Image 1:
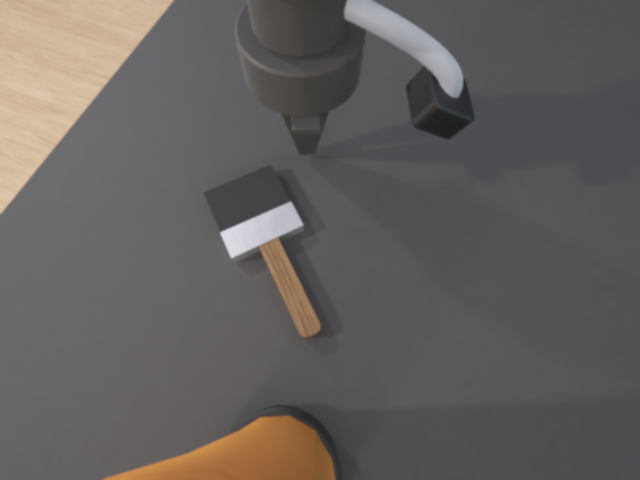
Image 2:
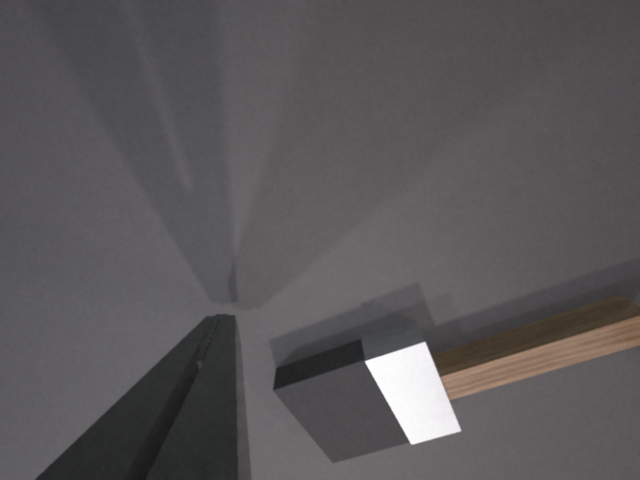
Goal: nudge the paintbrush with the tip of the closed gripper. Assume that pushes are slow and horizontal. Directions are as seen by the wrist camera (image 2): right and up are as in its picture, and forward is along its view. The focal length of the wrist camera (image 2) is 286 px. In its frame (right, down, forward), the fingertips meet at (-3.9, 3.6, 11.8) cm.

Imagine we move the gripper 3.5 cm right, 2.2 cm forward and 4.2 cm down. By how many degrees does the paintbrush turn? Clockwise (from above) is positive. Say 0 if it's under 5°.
-15
